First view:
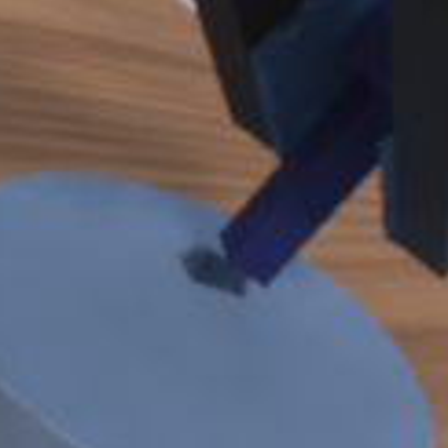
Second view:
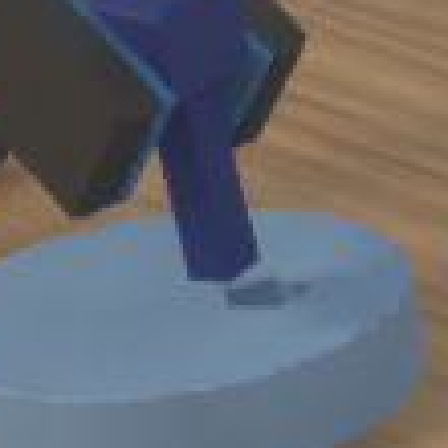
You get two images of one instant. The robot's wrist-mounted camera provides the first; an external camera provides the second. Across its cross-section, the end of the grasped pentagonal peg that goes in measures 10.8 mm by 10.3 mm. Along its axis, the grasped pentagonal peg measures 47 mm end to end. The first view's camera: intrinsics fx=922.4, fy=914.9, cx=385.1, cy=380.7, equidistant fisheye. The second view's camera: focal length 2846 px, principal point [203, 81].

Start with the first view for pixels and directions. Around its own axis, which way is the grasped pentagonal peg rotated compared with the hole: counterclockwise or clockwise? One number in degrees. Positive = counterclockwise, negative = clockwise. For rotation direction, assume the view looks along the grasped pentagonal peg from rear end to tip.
-11
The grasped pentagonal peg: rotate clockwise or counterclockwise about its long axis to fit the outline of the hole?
Counterclockwise
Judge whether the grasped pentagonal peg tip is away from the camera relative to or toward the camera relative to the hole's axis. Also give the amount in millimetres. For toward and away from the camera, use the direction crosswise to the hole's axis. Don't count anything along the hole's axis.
Toward, 4.5 mm
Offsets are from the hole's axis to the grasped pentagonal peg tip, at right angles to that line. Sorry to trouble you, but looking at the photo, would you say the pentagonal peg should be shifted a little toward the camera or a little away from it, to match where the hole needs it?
away
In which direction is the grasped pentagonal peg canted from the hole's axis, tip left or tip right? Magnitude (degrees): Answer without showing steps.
Left, 11 degrees
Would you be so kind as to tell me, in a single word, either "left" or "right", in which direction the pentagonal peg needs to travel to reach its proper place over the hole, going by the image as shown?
left
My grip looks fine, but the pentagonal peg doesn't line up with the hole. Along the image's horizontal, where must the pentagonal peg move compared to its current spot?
To the left of it.
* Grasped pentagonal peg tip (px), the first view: [248, 260]
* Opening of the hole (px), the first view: [214, 268]
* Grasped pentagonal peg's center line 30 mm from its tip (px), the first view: [384, 108]
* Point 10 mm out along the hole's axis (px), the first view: [242, 214]
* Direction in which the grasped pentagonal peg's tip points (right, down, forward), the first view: [-0.66, 0.63, 0.41]
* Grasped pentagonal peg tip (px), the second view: [222, 264]
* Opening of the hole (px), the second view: [264, 291]
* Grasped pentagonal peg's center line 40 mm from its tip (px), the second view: [164, 28]
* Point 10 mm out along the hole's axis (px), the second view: [256, 229]
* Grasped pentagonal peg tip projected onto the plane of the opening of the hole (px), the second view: [227, 301]
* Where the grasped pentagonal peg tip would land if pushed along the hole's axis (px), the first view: [230, 292]
